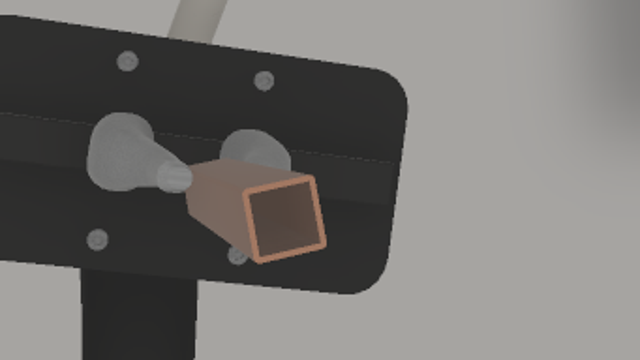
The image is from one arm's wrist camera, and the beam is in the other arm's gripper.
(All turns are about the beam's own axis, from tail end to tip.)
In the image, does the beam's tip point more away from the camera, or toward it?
Toward

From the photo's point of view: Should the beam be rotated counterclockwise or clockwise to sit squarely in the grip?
Clockwise

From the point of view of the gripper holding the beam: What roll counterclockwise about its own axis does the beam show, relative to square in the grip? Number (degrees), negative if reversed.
-19
